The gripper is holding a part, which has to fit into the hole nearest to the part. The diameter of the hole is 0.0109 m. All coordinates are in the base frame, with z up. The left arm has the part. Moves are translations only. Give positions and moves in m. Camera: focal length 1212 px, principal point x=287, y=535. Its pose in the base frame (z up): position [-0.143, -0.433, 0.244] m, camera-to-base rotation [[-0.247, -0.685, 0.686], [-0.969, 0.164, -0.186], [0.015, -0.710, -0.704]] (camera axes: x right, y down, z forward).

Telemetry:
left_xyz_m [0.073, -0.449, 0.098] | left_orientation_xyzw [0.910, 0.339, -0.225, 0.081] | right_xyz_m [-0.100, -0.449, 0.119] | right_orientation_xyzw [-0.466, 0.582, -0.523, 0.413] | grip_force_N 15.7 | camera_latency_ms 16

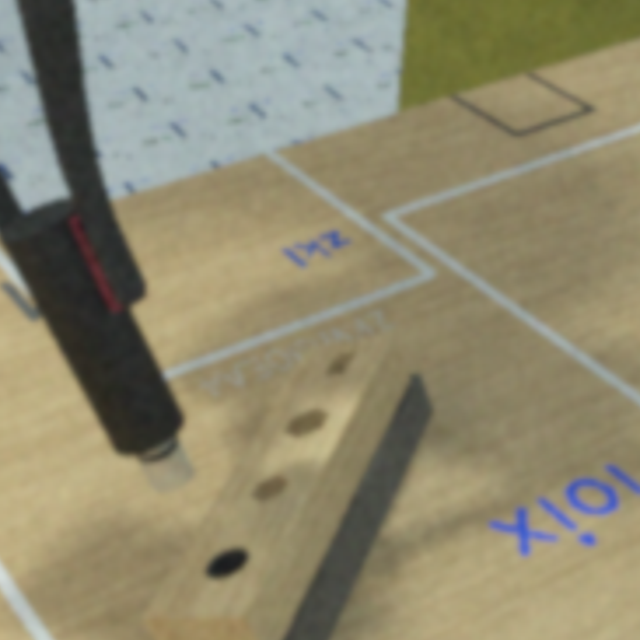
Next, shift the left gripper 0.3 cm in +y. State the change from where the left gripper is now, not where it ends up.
[0.000, 0.003, 0.000]
